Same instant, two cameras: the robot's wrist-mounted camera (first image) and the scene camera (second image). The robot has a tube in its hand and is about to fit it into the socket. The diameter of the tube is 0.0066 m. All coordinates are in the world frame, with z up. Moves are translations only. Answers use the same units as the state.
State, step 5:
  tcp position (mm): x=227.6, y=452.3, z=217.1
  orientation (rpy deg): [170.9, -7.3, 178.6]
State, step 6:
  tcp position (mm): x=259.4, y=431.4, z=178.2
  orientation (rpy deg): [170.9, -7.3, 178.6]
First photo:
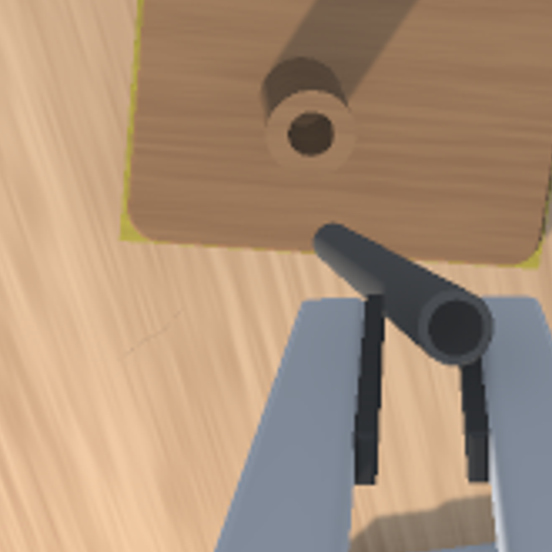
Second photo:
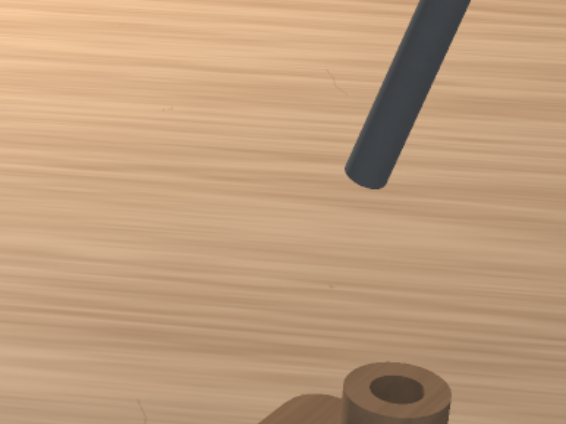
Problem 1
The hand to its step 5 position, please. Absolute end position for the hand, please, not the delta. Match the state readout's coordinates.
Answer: x=227.6, y=452.3, z=217.1
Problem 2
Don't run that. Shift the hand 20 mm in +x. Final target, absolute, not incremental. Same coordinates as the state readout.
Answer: x=279.4, y=431.4, z=178.2
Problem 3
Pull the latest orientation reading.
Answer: [170.9, -7.3, 178.6]
